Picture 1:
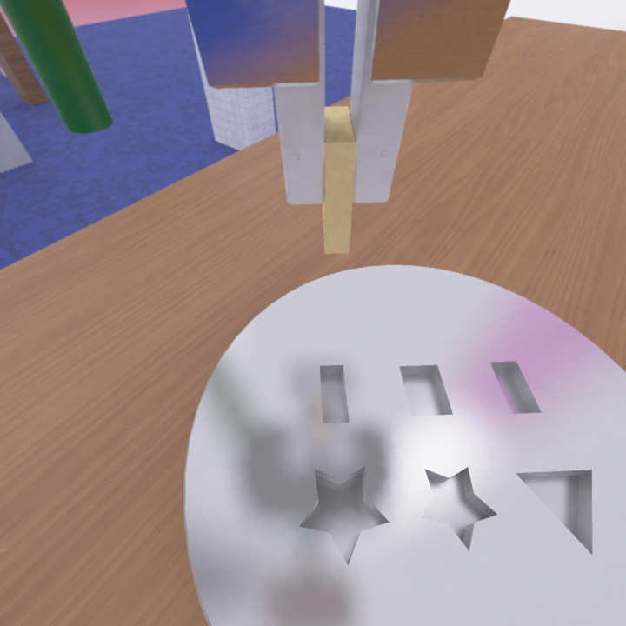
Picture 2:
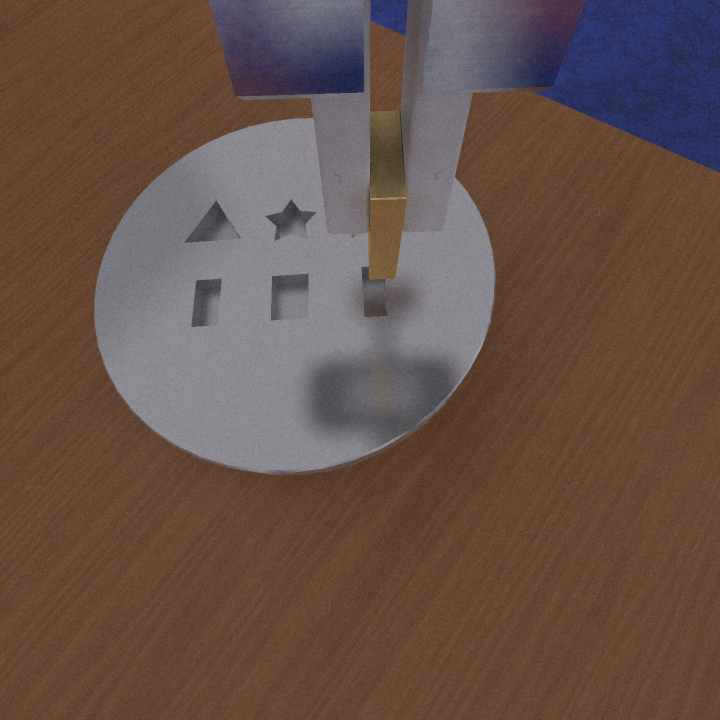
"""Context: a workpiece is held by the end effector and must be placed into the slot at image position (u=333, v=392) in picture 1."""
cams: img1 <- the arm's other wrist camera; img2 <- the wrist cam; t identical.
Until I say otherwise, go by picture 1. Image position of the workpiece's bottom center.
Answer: (334, 230)
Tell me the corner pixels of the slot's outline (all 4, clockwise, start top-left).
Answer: (319, 365), (343, 364), (349, 422), (322, 423)
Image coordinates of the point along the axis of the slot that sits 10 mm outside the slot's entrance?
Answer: (335, 380)
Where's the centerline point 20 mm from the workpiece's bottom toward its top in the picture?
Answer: (336, 166)
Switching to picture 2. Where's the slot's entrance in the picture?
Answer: (374, 290)
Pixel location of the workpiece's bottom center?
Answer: (380, 243)
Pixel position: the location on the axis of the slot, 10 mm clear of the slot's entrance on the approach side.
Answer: (373, 279)
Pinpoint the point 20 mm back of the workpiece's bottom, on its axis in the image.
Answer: (383, 190)
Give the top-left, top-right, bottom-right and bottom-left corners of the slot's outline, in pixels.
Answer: (361, 267), (383, 265), (387, 315), (364, 317)
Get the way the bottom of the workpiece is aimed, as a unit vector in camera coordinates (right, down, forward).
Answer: [0.02, 0.30, 0.95]
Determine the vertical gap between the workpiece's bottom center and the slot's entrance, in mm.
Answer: 64.8
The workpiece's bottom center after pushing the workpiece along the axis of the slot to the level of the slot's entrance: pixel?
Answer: (380, 335)
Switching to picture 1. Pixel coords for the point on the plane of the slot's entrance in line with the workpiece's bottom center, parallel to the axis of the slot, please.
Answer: (327, 347)
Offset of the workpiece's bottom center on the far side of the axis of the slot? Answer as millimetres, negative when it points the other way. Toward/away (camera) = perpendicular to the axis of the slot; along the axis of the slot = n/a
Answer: 21.8
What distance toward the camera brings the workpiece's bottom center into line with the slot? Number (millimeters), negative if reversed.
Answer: 21.8
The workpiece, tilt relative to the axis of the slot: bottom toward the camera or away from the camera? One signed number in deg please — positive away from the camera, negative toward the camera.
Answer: -2
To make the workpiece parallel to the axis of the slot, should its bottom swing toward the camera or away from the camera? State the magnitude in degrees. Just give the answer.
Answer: 2 degrees away
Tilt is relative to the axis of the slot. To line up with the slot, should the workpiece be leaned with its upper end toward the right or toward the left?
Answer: Its upper end should be leaned toward the right.
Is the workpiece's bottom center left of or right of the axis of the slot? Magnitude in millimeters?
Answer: 4.5 mm left
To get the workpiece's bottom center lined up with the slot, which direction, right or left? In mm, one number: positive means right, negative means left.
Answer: 4.5
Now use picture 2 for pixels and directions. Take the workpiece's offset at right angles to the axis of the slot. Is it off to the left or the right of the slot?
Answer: right
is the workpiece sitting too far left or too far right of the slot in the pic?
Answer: too far right
